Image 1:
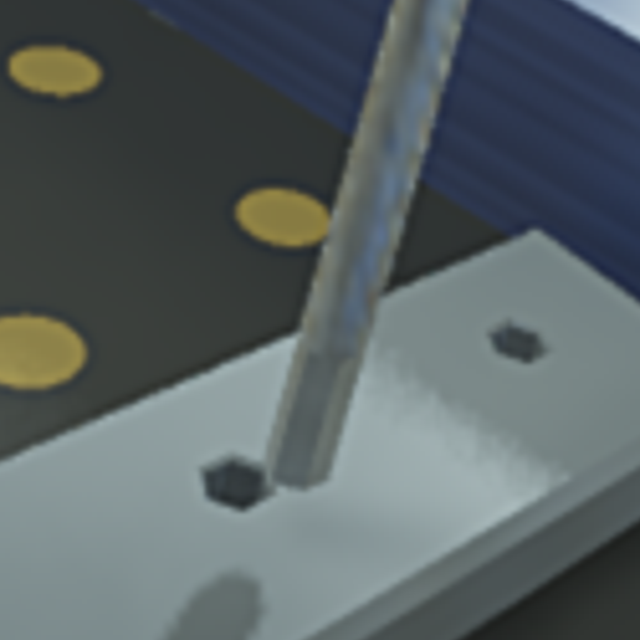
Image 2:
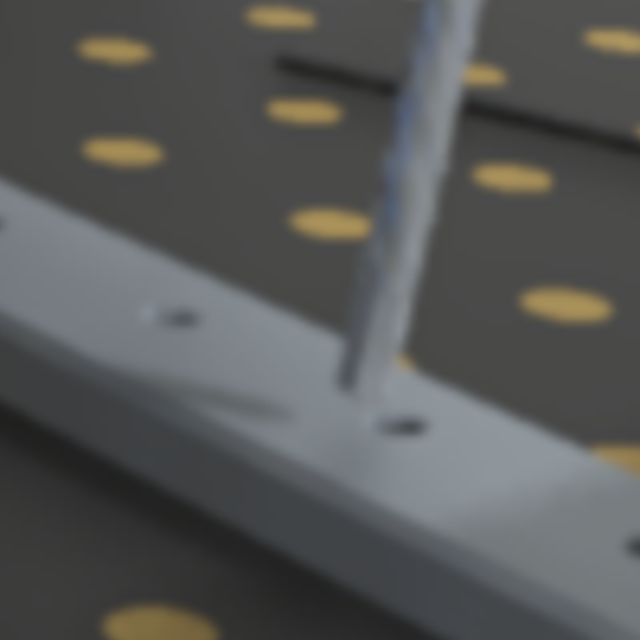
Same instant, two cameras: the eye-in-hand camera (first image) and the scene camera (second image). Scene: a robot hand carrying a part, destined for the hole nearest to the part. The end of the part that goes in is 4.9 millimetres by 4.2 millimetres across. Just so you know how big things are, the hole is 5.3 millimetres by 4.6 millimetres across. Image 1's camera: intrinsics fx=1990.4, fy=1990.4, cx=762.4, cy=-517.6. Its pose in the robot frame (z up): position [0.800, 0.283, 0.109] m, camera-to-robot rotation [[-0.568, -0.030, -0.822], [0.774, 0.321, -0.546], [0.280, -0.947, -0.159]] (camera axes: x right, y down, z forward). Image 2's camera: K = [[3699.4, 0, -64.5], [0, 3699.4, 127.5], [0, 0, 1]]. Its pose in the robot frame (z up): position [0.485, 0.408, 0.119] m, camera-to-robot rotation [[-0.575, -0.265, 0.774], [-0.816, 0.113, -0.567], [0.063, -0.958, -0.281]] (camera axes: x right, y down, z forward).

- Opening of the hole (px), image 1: [237, 481]
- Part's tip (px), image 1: [294, 474]
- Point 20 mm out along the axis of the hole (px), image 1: [305, 234]
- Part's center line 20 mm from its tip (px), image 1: [372, 205]
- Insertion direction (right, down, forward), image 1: [-0.28, 0.95, 0.16]
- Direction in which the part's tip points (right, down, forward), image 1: [-0.28, 0.96, 0.04]
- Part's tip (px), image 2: [361, 391]
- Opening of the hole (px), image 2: [397, 423]
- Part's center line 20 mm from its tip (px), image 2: [411, 173]
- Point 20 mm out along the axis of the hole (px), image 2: [420, 202]
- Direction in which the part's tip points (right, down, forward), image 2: [-0.17, 0.93, 0.32]
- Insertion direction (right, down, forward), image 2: [-0.06, 0.96, 0.28]
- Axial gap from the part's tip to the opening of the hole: 3.7 mm
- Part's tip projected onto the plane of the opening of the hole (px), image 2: [357, 433]
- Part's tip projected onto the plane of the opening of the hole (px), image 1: [281, 520]

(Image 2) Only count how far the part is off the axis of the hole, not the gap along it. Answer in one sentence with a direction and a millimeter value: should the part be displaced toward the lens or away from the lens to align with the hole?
It should be displaced 3.4 mm away from the lens.

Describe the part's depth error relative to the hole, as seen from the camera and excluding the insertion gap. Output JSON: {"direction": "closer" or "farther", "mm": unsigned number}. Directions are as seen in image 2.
{"direction": "closer", "mm": 3.4}

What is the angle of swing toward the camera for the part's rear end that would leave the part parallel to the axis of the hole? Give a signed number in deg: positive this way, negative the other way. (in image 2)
-1.3

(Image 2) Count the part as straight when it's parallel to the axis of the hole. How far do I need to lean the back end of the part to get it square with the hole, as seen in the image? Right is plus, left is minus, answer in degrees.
-6.6°

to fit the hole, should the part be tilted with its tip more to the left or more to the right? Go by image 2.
right

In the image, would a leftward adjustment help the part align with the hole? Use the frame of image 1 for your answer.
Yes

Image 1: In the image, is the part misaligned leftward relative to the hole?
No
